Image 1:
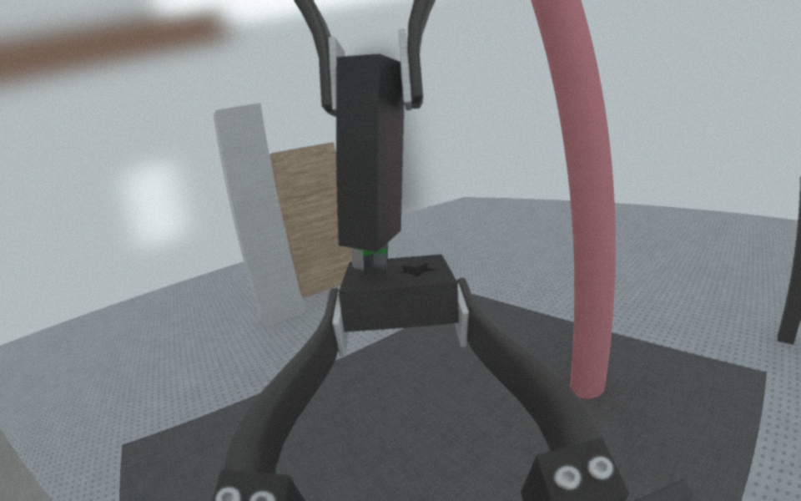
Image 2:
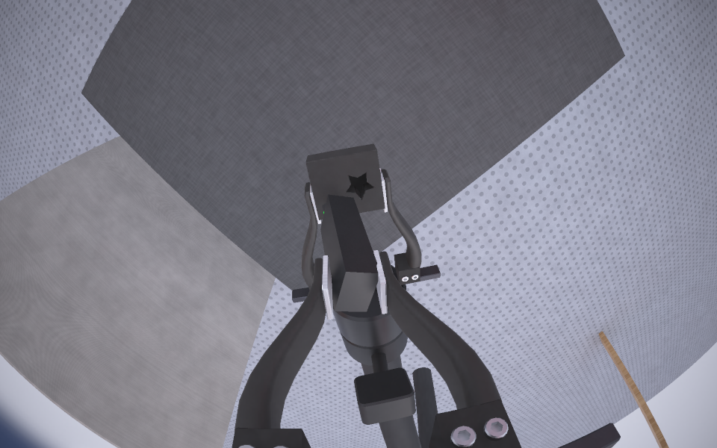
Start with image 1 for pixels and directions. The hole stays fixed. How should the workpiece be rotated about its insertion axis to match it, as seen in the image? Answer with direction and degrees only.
counterclockwise 22 degrees

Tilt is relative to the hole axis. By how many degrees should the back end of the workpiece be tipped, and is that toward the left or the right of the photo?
5°, toward the left.

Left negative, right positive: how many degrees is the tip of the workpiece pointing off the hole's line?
-5°

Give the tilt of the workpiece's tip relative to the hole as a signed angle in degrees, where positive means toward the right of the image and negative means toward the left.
-5°

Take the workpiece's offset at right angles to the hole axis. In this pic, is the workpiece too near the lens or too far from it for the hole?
Too near

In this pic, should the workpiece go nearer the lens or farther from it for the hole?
Farther

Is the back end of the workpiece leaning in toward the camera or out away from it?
toward

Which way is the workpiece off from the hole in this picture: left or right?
left
